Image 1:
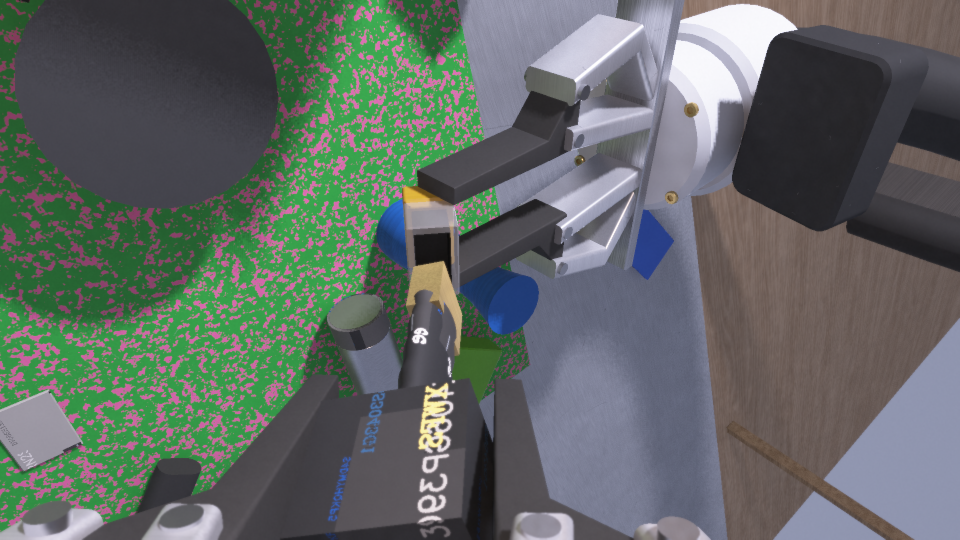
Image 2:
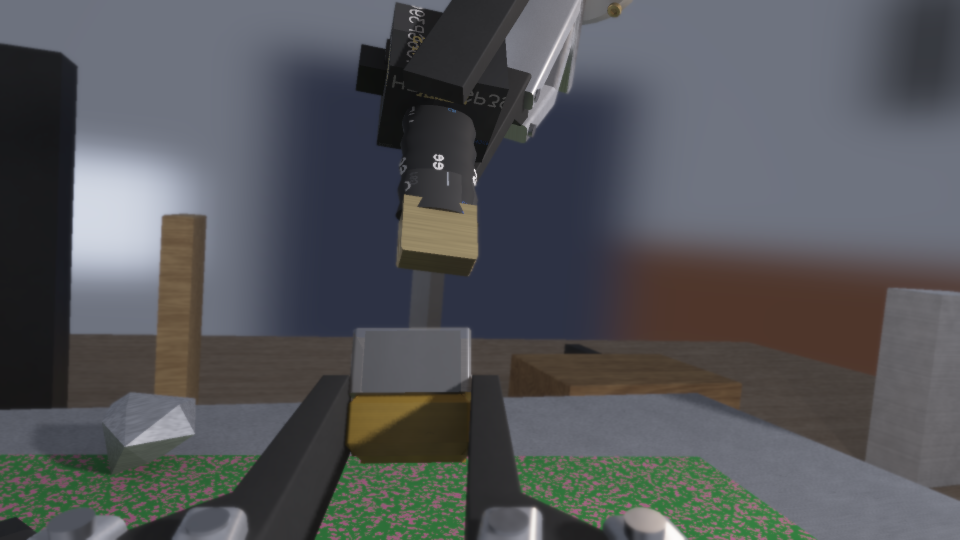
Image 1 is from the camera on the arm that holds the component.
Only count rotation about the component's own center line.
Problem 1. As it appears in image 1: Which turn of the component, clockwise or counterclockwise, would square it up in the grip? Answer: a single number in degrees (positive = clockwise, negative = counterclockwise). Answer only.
14
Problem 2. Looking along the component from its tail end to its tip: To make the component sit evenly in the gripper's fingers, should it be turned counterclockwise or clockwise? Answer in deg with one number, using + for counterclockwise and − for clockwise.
-14
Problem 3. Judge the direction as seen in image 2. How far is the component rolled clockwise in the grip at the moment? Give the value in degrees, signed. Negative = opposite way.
14
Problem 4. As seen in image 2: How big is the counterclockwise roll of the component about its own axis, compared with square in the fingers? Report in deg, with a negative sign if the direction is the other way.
-14
